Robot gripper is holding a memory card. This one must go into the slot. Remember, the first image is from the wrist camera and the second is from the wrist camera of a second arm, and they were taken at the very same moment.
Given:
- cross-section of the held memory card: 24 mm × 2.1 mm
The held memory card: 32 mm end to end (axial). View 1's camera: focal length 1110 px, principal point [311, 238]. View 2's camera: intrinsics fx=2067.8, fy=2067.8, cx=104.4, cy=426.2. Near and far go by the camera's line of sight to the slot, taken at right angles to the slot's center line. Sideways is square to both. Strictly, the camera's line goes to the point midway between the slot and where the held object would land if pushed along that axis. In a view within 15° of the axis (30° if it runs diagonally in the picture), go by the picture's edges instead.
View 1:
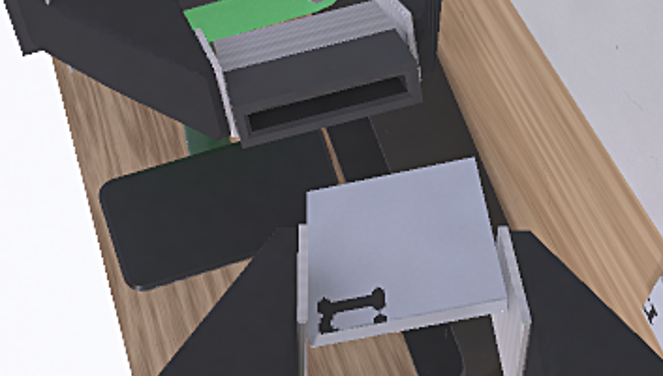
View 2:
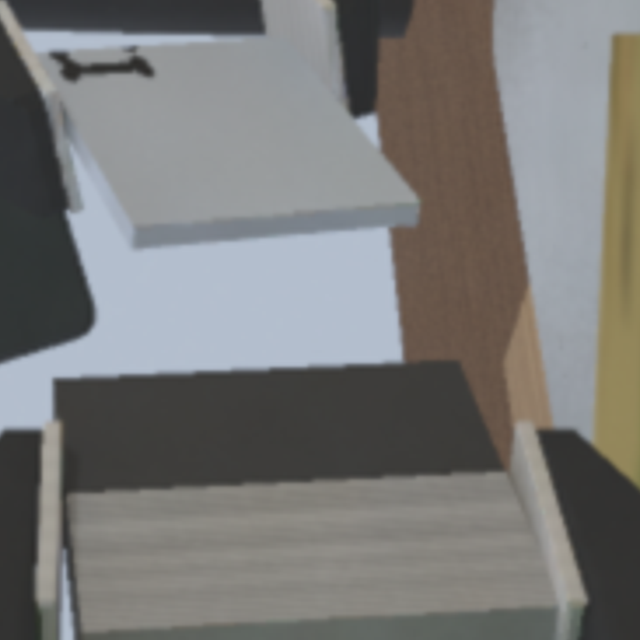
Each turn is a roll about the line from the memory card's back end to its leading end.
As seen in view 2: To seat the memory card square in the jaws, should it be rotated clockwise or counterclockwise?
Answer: Counterclockwise
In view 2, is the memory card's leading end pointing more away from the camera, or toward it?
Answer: Toward
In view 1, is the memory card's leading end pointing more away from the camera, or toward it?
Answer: Away
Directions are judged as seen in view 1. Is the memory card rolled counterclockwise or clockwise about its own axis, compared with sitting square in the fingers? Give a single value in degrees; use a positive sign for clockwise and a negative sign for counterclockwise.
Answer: -15
